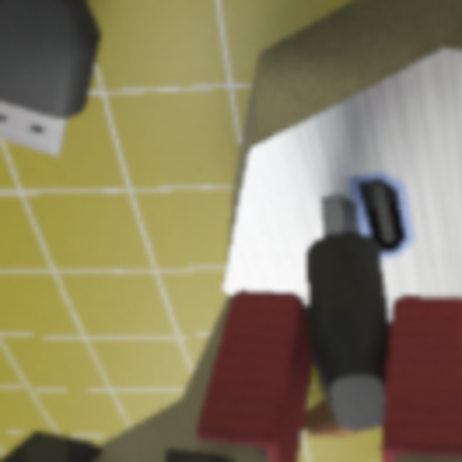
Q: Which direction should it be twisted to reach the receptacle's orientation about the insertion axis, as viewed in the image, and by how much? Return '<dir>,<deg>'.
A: counterclockwise,5

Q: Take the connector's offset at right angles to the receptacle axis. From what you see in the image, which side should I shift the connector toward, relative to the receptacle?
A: The right

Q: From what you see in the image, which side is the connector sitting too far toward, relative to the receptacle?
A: The left
